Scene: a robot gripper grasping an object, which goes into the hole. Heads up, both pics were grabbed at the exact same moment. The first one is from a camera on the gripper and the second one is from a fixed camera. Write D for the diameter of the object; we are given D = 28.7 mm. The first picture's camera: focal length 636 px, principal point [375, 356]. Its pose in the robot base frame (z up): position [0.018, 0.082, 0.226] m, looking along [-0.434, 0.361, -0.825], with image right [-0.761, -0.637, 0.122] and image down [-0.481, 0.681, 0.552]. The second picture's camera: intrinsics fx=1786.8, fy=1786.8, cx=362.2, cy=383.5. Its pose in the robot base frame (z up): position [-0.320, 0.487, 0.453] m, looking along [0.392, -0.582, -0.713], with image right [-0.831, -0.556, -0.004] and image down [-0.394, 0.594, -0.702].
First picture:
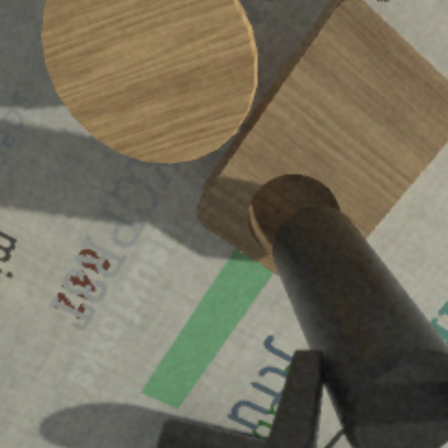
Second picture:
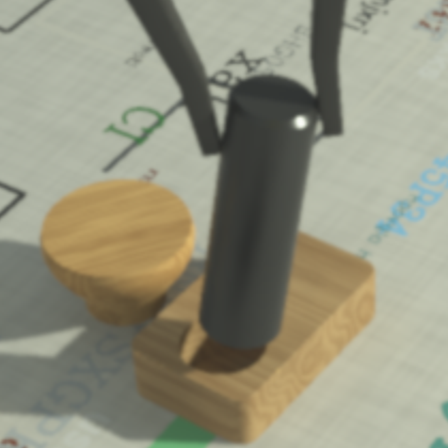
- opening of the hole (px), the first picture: [295, 219]
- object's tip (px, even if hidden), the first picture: [315, 247]
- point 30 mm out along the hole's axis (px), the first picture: [297, 257]
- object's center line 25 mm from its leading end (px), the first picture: [334, 279]
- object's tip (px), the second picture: [239, 324]
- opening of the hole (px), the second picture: [223, 343]
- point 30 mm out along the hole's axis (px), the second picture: [217, 279]
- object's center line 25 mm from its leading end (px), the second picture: [248, 267]
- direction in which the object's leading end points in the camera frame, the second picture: [-0.16, 0.73, 0.67]
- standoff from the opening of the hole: 13 mm
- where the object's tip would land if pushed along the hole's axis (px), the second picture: [241, 351]
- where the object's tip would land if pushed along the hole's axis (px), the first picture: [314, 232]

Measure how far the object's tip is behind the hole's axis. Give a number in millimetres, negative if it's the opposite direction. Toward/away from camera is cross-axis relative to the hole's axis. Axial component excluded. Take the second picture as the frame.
-5

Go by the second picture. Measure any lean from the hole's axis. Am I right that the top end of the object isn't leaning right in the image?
No

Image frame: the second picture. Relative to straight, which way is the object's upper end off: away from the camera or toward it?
Its upper end is off away from the camera.

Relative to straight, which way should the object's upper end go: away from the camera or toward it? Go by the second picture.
Its upper end should go toward the camera.
